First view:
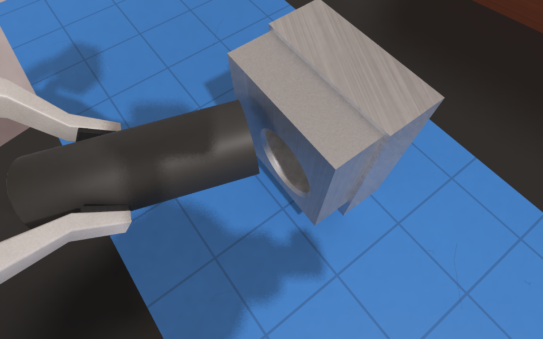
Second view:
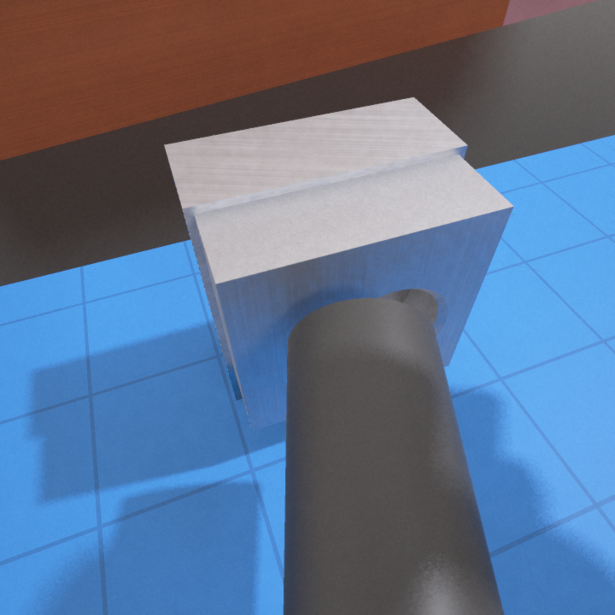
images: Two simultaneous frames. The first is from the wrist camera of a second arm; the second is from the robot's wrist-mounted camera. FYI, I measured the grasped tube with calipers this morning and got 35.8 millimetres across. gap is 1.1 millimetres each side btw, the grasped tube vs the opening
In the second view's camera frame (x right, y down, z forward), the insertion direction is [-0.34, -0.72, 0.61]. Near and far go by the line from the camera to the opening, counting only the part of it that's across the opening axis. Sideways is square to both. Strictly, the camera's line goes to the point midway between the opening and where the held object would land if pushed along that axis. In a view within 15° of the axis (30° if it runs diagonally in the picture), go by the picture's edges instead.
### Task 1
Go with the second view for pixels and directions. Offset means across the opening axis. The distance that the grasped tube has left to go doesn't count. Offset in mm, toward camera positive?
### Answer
22.0 mm

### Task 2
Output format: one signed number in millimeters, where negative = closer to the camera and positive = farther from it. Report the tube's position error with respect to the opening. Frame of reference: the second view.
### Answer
-22.0

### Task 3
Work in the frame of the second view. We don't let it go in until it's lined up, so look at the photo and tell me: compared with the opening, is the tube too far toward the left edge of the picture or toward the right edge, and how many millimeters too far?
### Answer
Toward the left edge, 6.0 mm

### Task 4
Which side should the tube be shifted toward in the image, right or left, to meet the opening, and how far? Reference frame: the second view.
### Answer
Right, 6.0 mm

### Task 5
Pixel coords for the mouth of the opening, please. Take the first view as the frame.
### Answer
(283, 164)

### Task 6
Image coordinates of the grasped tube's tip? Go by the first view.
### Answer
(248, 137)

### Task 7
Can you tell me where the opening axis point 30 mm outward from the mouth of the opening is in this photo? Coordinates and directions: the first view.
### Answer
(235, 196)

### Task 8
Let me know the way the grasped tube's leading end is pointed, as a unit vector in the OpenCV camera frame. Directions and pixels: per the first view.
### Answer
[0.95, -0.28, 0.11]

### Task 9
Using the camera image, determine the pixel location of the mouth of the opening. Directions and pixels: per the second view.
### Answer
(383, 339)

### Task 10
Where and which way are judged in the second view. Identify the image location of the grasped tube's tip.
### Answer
(360, 345)

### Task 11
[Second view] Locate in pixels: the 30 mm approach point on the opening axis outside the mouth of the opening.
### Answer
(435, 429)

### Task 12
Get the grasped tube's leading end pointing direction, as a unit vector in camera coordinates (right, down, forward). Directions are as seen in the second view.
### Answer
[-0.02, -0.77, 0.64]

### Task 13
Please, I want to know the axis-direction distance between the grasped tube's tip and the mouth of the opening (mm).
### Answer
10.9

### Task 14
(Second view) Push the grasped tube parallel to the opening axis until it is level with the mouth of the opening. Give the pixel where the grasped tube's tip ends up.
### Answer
(343, 313)

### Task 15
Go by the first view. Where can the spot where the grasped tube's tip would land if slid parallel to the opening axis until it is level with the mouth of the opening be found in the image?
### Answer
(267, 125)

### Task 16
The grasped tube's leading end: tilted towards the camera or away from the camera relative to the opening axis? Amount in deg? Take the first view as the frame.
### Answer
9° towards

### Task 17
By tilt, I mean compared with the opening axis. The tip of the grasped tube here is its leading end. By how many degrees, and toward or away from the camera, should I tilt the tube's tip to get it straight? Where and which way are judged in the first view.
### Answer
9 degrees, away from the camera.
